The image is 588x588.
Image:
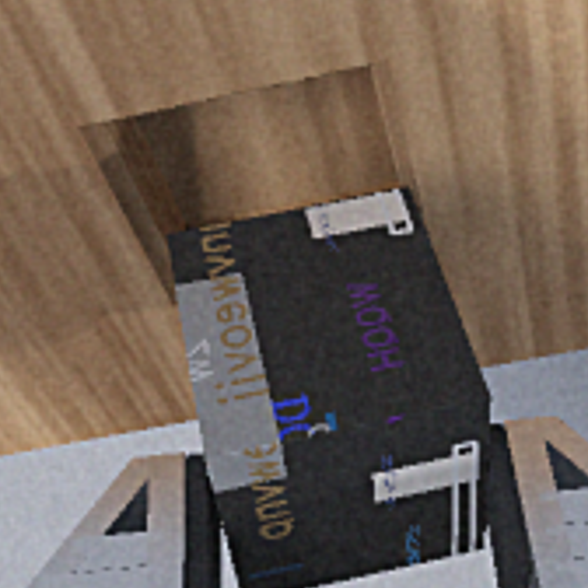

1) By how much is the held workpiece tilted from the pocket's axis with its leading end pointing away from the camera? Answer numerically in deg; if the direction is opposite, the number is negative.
+6

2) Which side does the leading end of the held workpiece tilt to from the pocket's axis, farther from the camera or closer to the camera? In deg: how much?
Farther, 6 deg

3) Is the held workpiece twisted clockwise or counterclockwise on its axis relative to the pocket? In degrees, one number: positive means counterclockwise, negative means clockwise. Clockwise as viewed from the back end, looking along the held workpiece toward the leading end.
-9

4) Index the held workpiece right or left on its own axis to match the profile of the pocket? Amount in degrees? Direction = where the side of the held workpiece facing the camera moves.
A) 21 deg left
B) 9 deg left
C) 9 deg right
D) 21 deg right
B

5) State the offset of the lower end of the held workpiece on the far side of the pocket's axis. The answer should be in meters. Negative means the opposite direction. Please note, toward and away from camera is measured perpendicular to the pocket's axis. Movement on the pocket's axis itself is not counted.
+0.0028

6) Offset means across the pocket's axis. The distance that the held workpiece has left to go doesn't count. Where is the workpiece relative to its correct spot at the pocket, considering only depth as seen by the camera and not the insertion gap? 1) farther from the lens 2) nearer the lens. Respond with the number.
1

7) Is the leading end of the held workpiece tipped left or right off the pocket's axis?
Left

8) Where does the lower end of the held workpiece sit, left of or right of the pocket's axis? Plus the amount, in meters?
Right, 0.0025 m

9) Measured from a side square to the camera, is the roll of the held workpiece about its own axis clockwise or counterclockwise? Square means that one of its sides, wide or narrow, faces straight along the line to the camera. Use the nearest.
Clockwise

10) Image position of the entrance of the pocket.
[270, 198]

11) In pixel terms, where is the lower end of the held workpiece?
[299, 293]

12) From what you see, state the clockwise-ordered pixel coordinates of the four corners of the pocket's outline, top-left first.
[103, 136], [372, 78], [415, 253], [186, 298]

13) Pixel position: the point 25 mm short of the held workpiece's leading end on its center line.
[350, 482]

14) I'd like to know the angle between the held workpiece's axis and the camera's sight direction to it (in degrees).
47 deg

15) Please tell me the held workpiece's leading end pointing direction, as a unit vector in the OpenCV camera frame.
[-0.21, -0.71, 0.67]

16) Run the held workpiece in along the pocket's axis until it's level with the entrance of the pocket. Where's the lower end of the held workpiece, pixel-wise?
[293, 214]

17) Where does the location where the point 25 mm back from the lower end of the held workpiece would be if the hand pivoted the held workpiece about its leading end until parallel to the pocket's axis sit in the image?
[316, 500]
